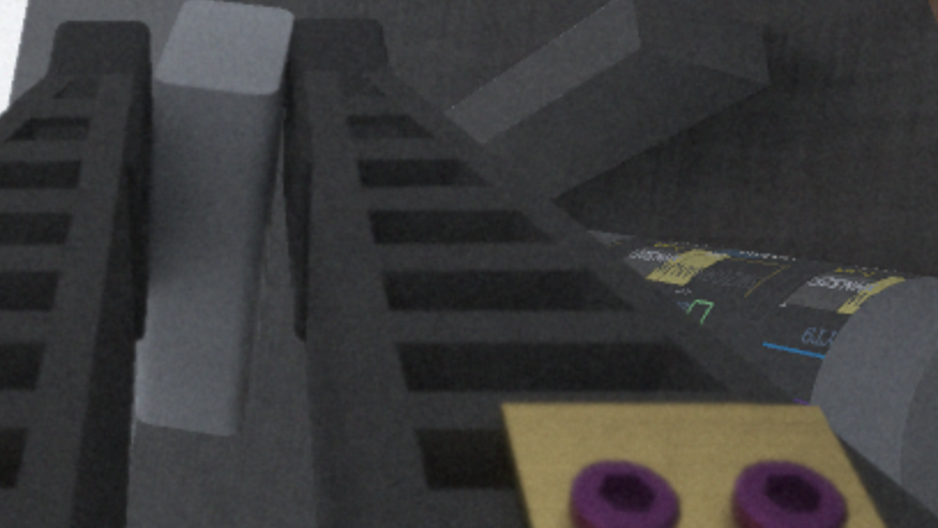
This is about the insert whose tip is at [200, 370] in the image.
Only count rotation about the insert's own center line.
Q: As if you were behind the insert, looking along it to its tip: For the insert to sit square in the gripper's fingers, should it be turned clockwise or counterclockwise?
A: Counterclockwise
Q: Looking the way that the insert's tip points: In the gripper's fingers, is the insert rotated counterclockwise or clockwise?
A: Clockwise
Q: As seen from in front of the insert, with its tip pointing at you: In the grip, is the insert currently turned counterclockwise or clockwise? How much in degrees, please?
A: 8° counterclockwise
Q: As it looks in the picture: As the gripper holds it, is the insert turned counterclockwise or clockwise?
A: Clockwise
